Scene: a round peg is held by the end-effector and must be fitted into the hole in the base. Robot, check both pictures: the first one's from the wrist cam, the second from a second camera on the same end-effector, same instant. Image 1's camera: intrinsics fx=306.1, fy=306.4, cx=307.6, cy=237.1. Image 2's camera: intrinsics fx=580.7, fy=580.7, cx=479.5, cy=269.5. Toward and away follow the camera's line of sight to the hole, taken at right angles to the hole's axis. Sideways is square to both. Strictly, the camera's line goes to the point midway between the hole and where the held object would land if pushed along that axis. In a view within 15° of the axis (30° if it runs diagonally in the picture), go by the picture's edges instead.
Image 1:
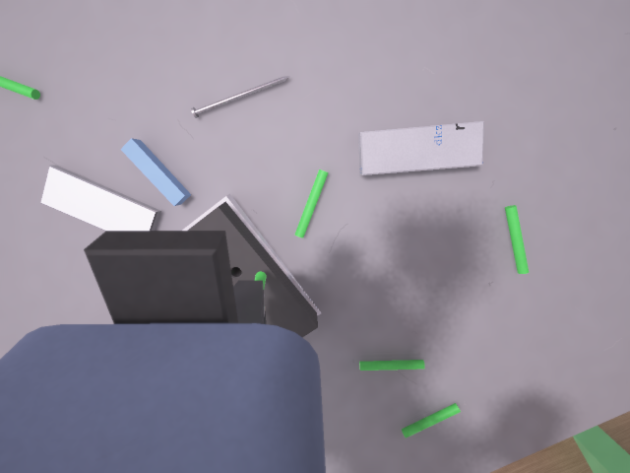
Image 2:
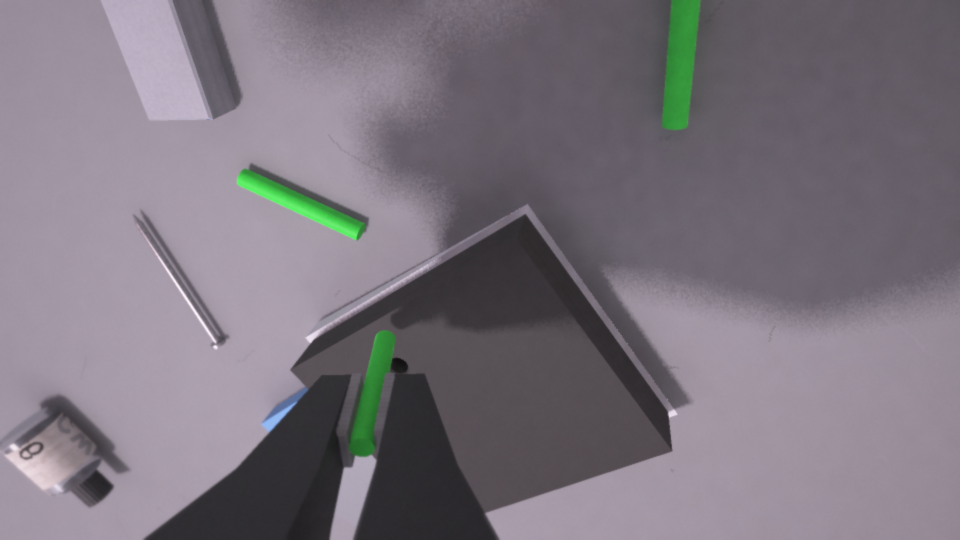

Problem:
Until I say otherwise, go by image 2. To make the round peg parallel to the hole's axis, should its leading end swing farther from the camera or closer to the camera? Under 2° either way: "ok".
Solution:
Closer
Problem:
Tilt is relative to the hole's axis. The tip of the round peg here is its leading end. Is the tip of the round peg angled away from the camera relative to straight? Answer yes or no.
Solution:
yes
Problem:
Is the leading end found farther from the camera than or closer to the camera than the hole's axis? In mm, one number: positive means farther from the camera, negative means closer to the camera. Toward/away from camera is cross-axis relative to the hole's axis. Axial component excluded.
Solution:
-10
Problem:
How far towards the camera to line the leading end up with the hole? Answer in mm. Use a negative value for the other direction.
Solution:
-10
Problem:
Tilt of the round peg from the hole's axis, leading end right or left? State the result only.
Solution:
Left
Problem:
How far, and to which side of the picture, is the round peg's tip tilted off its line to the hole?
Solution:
11.1° to the left
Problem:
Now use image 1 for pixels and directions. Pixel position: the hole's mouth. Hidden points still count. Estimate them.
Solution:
(236, 272)
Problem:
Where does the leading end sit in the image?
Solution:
(261, 275)
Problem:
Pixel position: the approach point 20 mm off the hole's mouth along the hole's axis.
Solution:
(224, 293)
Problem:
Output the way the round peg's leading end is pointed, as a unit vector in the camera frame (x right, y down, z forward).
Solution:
[-0.01, -0.49, 0.87]
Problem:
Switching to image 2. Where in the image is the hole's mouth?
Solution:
(398, 366)
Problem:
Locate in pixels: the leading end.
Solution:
(385, 338)
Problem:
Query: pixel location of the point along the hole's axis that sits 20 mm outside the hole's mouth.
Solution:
(367, 425)
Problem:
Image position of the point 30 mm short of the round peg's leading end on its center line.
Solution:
(363, 438)
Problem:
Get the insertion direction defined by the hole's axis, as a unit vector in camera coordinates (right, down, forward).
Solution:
[0.20, -0.48, 0.85]
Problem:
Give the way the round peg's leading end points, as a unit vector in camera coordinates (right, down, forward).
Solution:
[-0.01, -0.49, 0.87]
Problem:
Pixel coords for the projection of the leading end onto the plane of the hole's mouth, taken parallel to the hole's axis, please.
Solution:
(392, 326)
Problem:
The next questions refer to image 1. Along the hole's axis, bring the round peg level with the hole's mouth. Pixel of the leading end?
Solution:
(262, 271)
